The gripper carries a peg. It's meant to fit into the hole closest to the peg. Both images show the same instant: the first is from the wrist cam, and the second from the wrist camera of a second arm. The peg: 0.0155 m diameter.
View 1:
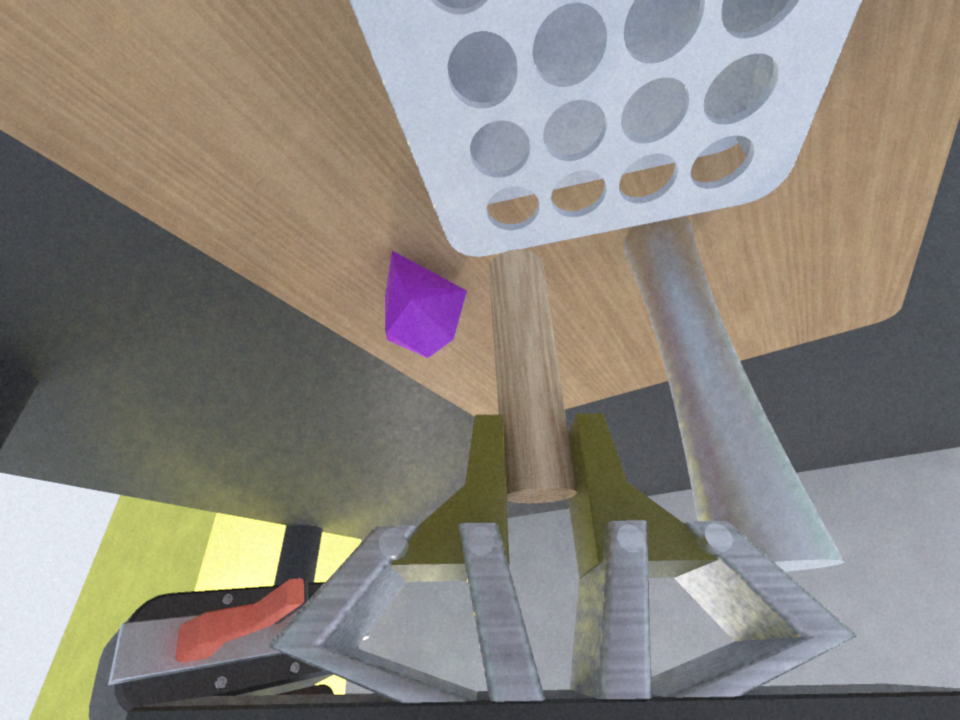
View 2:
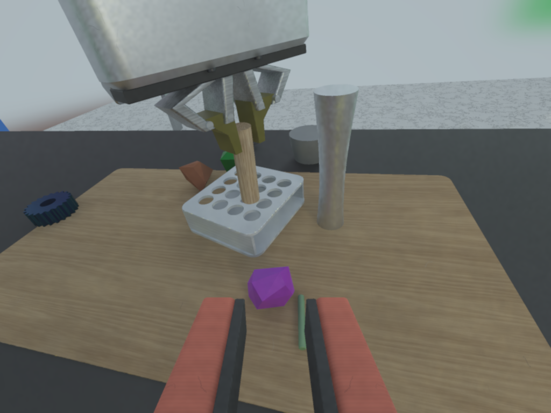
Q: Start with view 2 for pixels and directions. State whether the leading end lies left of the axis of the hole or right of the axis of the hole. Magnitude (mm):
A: Right, 2 mm
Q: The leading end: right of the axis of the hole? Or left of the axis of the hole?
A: Right
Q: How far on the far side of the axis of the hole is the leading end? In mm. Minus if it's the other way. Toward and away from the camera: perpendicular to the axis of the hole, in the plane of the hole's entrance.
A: -3
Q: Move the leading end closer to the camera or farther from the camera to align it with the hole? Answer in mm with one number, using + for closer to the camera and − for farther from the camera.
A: -3
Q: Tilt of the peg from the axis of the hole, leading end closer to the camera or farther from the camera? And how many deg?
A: Farther, 2 degrees
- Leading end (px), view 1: (515, 268)
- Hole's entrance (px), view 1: (512, 209)
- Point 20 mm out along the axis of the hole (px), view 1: (517, 257)
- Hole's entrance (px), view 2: (252, 215)
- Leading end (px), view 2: (250, 198)
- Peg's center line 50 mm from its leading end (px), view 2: (242, 144)
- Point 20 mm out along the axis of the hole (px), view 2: (248, 197)
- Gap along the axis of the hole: 21 mm
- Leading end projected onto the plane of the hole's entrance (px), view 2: (254, 217)
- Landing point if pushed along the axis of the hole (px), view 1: (511, 219)
